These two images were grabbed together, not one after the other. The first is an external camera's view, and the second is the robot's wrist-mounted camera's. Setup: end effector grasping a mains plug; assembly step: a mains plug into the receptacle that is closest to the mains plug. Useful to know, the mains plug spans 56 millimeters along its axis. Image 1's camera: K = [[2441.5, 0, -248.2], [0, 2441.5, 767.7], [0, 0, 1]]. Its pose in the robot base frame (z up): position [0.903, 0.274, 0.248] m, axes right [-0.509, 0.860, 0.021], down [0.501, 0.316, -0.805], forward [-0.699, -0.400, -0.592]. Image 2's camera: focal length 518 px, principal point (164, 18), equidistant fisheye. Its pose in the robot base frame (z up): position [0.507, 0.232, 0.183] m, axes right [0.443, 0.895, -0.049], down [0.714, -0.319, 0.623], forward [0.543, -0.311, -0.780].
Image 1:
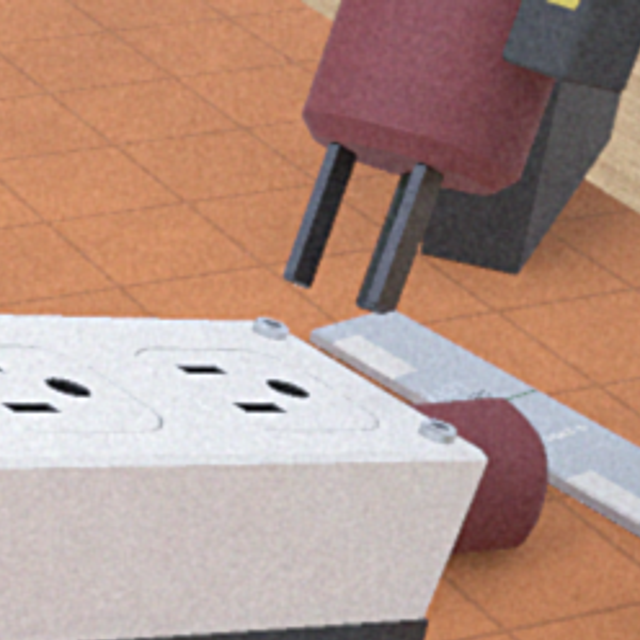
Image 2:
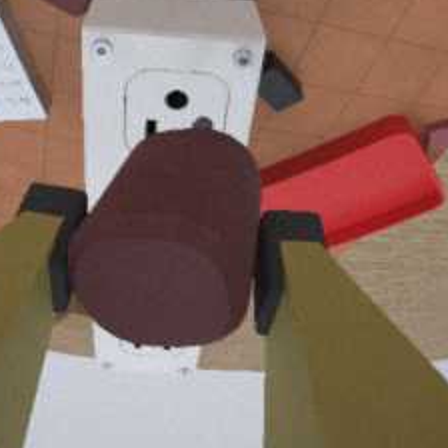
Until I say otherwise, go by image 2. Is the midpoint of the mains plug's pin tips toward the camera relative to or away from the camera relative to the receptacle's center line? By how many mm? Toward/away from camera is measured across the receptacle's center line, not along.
toward, 2.6 mm

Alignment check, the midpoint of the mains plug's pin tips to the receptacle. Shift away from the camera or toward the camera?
away

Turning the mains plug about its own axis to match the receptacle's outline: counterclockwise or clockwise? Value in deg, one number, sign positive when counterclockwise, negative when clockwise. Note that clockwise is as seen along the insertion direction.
-16

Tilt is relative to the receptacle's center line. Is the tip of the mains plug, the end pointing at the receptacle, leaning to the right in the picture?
Yes

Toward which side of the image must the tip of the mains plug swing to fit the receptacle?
Left

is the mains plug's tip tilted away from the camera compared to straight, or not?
yes

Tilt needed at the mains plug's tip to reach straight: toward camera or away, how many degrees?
Toward, 14°
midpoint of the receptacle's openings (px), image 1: (257, 388)
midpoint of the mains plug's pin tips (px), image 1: (353, 303)
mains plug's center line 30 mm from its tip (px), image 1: (432, 82)
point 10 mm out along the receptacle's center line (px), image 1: (281, 321)
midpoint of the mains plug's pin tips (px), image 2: (207, 146)
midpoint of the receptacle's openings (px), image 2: (175, 117)
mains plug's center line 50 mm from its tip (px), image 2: (160, 272)
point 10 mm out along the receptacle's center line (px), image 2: (174, 140)
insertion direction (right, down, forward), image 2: [0.03, -0.42, 0.91]
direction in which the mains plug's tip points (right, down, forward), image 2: [0.22, -0.18, 0.96]
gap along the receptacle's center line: 16.0 mm
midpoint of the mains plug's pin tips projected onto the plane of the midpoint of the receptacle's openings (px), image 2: (205, 109)
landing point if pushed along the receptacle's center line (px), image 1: (313, 412)

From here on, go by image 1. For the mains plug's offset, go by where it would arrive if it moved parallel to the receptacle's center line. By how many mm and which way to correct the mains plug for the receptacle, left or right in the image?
8.3 mm left
